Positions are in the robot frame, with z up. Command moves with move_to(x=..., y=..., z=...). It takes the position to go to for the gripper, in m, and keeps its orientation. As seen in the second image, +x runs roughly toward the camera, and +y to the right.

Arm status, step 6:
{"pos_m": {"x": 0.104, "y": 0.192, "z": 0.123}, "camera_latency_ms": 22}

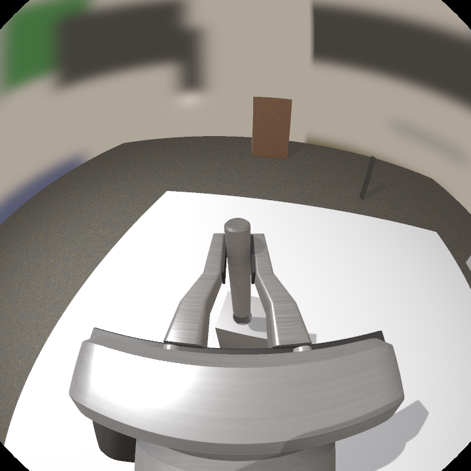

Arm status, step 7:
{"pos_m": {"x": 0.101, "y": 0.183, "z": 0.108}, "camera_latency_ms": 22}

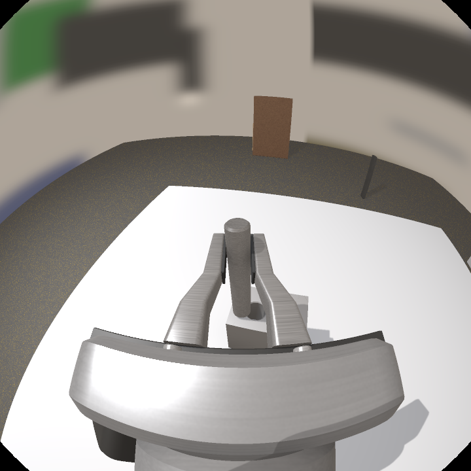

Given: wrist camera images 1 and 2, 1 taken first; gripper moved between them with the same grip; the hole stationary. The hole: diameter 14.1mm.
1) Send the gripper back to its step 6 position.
move_to(x=0.104, y=0.192, z=0.123)
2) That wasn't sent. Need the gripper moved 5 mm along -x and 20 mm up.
move_to(x=0.096, y=0.183, z=0.128)
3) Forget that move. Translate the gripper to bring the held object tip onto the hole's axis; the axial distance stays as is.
move_to(x=0.100, y=0.193, z=0.108)
